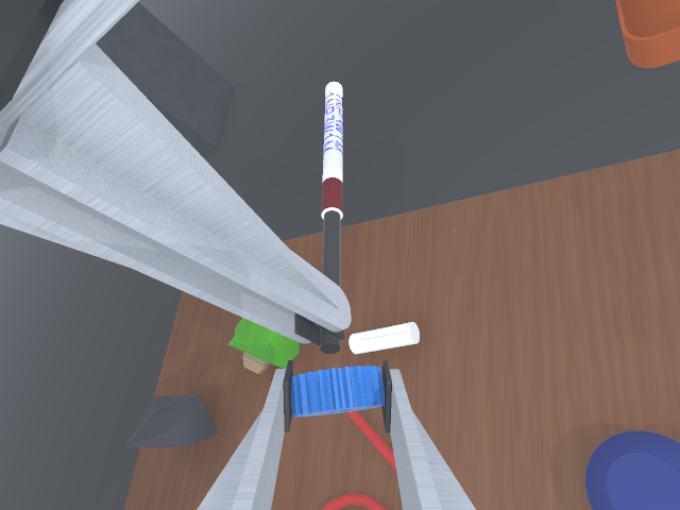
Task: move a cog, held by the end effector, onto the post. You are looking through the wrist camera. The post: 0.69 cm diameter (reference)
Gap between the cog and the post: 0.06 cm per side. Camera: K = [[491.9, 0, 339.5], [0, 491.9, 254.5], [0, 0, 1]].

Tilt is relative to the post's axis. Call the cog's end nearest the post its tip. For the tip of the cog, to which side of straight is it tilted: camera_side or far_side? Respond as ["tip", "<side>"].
["tip", "camera_side"]

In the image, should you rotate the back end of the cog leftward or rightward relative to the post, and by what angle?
Leftward, 7.1°

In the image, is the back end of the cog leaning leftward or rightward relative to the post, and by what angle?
Rightward, 7.1°

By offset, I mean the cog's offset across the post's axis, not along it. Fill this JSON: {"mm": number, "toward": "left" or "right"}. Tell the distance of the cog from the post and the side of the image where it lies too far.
{"mm": 2, "toward": "right"}

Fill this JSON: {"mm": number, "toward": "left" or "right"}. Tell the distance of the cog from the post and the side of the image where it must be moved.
{"mm": 2, "toward": "left"}
